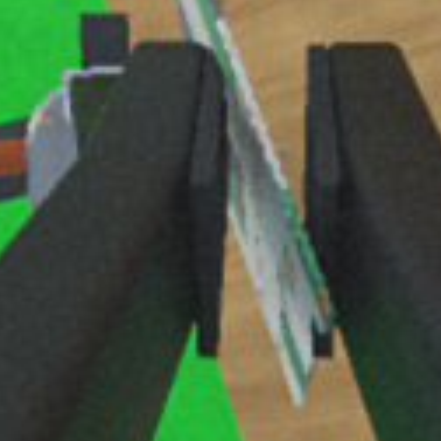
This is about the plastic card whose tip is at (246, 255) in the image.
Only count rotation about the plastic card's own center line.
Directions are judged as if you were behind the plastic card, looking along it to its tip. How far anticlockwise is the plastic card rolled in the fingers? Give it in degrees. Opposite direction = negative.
+20

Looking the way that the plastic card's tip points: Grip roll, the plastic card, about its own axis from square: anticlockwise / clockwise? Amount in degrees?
20° anticlockwise

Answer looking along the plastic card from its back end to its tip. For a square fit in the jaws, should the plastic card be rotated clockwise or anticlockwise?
clockwise

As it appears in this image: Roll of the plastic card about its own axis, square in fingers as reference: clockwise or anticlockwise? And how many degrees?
20° anticlockwise
